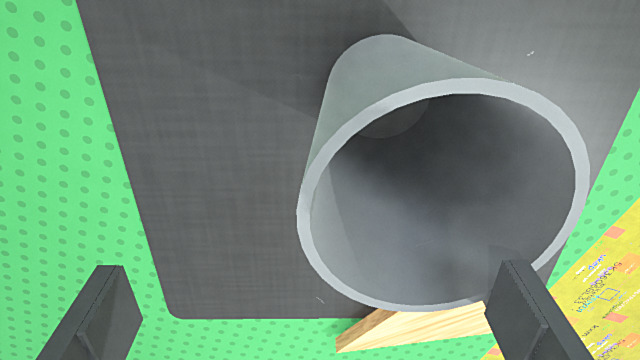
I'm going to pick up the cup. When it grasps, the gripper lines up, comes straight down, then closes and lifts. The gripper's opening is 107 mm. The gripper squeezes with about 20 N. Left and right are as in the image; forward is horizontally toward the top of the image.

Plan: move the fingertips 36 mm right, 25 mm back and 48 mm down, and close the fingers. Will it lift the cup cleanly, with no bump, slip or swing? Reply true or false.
false

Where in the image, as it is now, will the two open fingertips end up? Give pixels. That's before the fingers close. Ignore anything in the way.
[273, 245] and [515, 242]
